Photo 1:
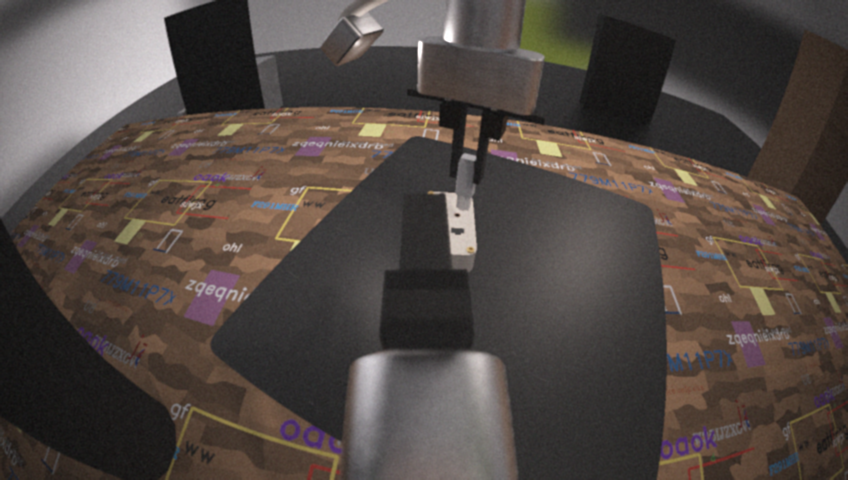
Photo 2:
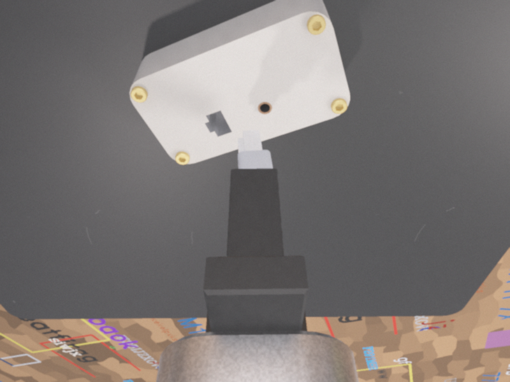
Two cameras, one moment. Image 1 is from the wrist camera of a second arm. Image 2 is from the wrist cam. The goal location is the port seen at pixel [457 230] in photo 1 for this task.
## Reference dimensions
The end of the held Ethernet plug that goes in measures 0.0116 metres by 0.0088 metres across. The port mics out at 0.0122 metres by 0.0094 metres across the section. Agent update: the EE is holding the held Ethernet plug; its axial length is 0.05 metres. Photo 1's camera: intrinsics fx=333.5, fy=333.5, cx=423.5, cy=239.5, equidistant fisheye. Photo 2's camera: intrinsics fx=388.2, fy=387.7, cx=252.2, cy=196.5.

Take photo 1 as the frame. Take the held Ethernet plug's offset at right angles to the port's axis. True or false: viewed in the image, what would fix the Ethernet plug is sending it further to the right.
False
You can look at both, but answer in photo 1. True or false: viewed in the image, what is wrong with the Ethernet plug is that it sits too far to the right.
True
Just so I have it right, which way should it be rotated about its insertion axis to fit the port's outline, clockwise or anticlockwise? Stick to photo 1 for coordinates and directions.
Anticlockwise
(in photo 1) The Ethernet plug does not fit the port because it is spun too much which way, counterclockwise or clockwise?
clockwise
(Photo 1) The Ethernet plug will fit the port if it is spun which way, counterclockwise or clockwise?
counterclockwise
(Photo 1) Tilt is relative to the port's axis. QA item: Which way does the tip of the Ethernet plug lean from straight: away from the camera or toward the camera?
The tip leans 4° toward the camera.
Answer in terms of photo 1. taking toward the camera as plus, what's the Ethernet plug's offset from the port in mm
-14 mm
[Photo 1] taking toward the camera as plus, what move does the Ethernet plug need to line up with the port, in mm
+14 mm
